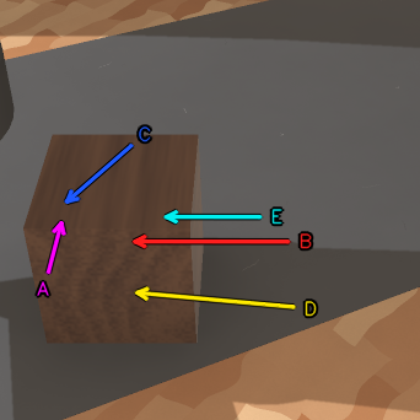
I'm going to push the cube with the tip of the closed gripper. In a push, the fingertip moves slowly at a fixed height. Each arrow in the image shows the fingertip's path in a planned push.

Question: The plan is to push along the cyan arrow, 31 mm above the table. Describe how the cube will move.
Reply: It slides, and turns counterclockwise by about 15° (seen from above).
